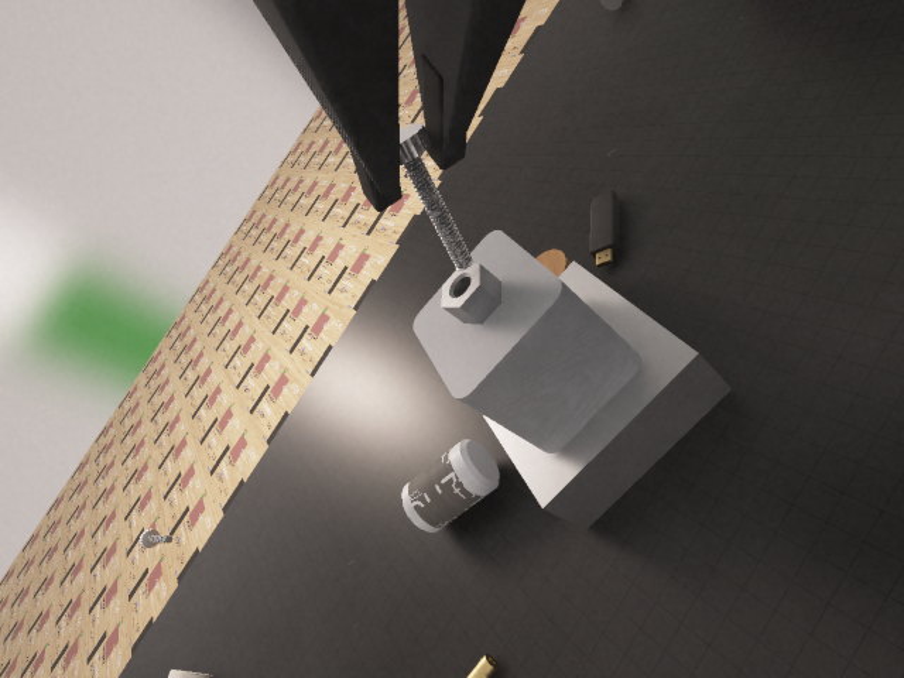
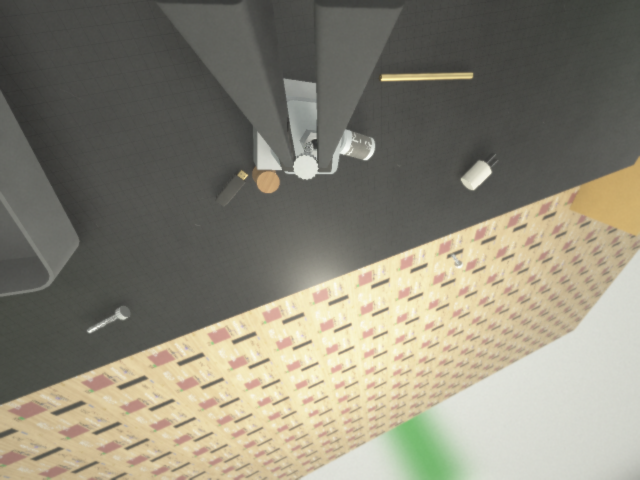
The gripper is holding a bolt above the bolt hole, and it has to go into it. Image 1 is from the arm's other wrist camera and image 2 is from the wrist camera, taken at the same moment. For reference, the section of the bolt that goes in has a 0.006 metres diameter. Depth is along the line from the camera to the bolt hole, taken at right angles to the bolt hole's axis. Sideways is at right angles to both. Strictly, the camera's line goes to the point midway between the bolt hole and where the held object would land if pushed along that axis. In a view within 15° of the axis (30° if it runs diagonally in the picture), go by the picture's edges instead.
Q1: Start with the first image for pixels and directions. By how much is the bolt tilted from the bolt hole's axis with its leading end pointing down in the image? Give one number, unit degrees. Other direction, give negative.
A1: 21
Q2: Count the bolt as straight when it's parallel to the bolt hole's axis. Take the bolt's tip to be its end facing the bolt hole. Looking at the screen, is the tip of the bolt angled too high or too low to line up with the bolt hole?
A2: Too low
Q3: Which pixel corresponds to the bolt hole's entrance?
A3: (460,285)
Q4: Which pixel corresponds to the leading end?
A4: (465,265)
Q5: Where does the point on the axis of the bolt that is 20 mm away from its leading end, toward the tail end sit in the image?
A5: (436,209)
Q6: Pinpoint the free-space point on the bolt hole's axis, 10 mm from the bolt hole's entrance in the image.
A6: (437,267)
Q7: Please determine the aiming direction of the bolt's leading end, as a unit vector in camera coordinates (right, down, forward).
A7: [0.42, 0.73, 0.54]
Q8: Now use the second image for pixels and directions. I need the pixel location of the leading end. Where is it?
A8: (309,146)
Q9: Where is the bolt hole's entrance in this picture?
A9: (315,144)
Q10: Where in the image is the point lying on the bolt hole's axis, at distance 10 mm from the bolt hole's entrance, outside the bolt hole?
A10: (320,147)
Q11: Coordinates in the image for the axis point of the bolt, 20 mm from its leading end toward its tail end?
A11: (307,155)
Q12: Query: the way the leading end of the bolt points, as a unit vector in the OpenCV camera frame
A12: [0.00, -0.59, 0.81]
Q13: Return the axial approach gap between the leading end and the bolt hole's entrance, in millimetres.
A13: 2.9
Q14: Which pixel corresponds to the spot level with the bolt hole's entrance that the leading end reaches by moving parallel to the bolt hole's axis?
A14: (308,145)
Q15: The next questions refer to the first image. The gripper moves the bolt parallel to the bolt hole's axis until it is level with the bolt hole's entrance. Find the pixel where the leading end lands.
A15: (471,270)
